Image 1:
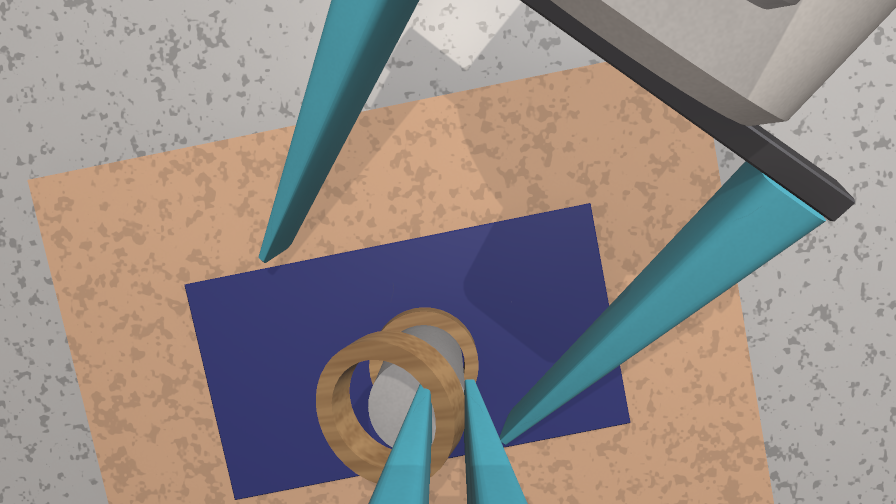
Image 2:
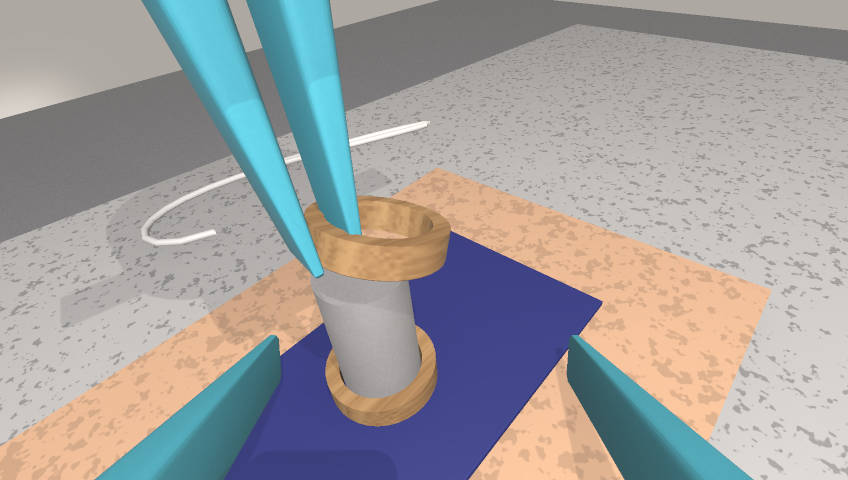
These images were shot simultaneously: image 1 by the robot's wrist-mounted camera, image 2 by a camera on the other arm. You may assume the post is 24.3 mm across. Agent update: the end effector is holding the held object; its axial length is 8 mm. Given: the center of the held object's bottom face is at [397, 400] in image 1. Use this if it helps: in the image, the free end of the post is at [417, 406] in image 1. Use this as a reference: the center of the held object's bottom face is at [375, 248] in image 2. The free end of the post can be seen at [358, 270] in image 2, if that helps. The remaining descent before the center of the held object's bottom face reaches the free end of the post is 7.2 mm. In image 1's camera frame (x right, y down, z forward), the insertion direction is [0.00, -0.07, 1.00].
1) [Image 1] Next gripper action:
Swing the held object's back end 19° to the right and 11° toward the viewer, pivoting on its leading end. Shift the held object 0.005 m to the right and 0.003 m away from the viewer. Then push it straight on.
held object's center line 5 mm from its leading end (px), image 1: [388, 409]
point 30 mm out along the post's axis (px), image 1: [409, 458]
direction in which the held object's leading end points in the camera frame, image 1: [0.35, -0.17, 0.92]
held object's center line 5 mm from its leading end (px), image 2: [378, 229]
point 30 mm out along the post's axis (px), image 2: [332, 166]
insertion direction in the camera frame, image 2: [0.09, 0.78, 0.62]
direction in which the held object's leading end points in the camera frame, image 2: [-0.14, 0.92, 0.36]
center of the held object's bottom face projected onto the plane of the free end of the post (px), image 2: [380, 270]
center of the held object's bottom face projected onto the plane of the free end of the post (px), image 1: [400, 391]
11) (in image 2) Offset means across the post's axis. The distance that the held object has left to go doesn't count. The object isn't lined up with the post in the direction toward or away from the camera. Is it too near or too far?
Too near
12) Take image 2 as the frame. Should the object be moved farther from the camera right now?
Yes
